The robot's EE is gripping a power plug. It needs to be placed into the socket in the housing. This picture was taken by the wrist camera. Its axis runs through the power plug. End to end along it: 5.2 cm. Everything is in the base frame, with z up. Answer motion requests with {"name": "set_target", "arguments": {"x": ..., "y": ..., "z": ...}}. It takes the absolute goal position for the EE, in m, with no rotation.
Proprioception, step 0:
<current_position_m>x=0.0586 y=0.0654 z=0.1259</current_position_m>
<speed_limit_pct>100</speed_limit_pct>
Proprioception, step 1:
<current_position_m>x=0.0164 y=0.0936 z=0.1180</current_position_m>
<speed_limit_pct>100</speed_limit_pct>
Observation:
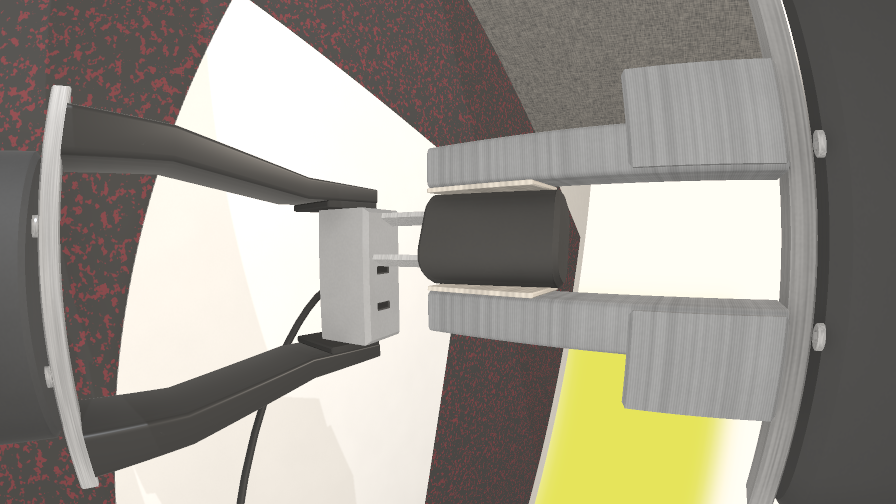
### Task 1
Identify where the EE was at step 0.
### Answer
x=0.0586 y=0.0654 z=0.1259
